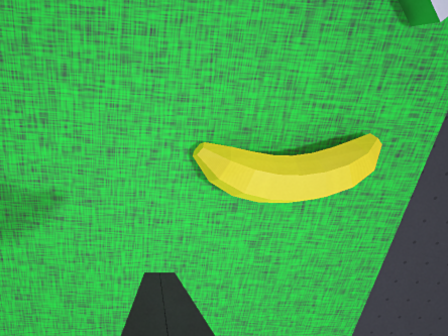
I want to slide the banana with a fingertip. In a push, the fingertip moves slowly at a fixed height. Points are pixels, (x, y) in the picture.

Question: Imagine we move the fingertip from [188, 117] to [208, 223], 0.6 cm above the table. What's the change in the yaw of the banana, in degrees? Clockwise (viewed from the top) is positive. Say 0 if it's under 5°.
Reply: -38
